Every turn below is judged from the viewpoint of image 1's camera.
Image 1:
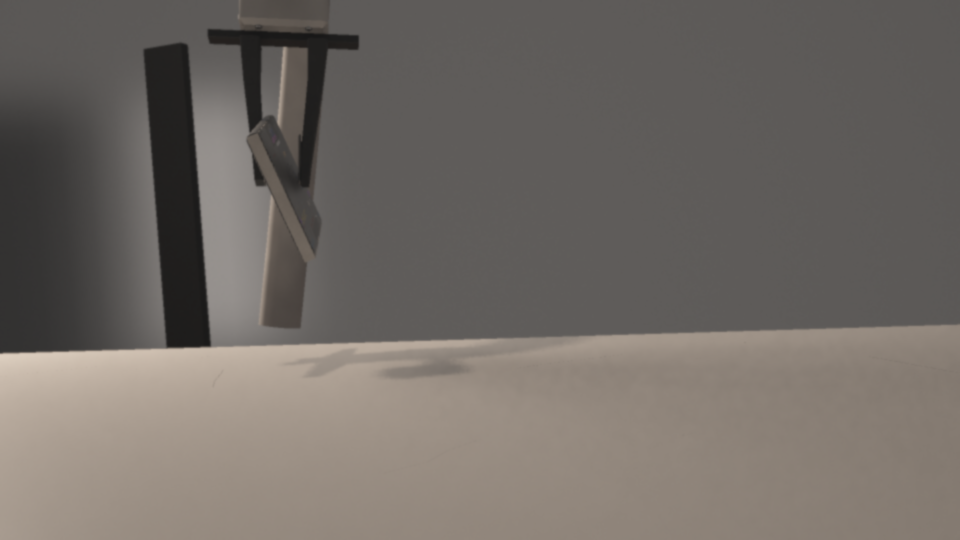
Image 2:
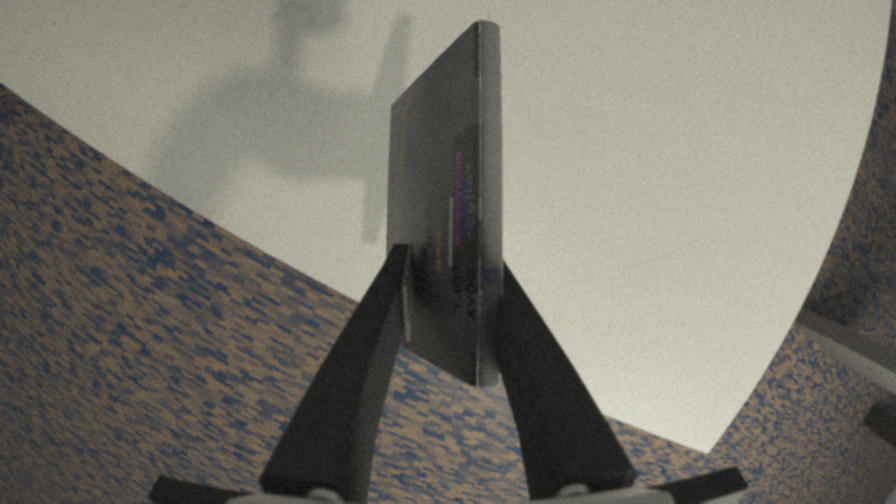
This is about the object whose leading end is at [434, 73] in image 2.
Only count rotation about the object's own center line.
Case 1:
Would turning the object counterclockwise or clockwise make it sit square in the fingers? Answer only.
Clockwise
